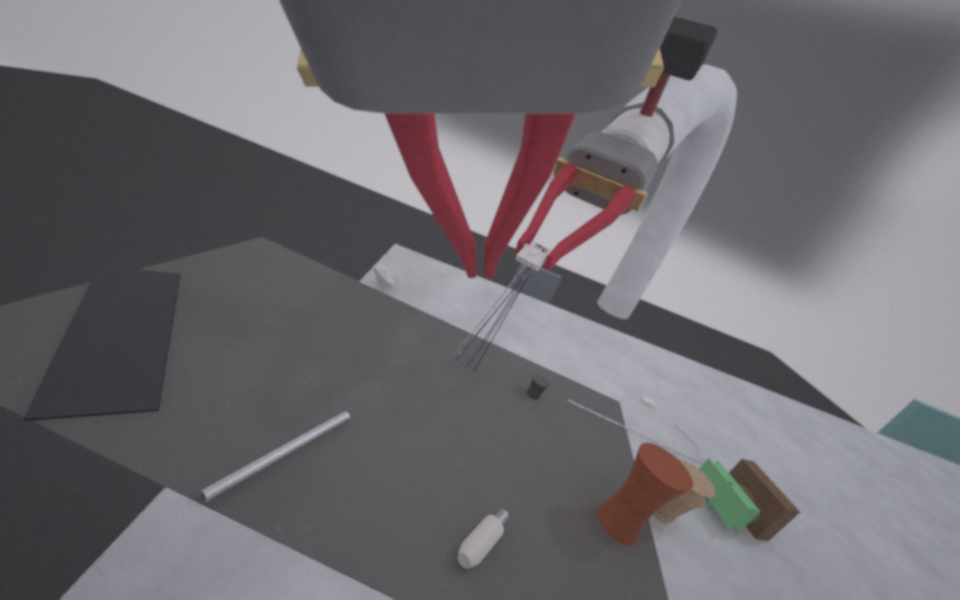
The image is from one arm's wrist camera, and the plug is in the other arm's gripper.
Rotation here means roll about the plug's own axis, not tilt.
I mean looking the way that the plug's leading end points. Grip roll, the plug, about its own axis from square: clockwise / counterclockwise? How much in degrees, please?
0.0 degrees
